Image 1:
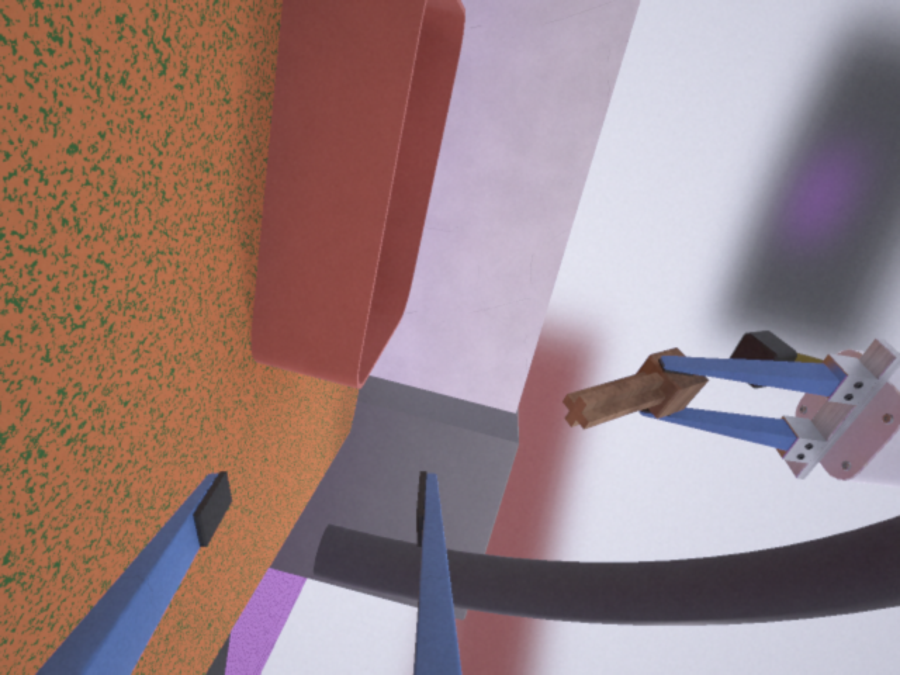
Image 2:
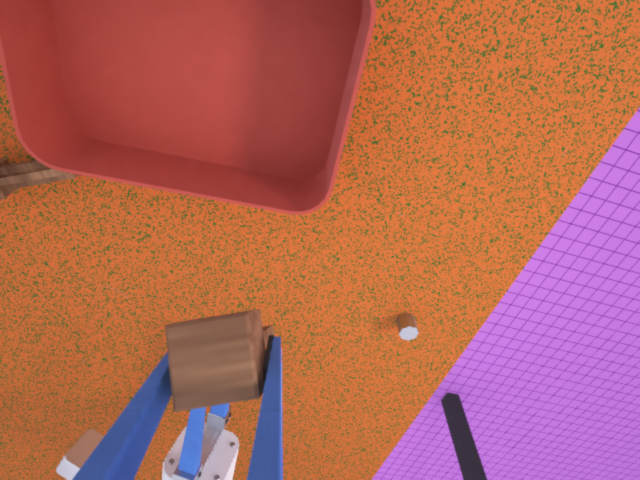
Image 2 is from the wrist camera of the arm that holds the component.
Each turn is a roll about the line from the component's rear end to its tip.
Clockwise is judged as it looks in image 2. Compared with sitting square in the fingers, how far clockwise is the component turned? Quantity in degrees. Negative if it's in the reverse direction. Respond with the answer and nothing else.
-9
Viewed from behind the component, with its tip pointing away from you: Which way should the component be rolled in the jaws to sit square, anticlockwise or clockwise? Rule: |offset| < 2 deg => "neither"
clockwise
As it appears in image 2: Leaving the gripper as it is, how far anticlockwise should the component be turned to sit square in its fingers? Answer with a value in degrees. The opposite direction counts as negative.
-9
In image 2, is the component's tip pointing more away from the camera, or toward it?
away
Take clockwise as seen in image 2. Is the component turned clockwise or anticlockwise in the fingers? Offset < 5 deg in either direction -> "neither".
anticlockwise
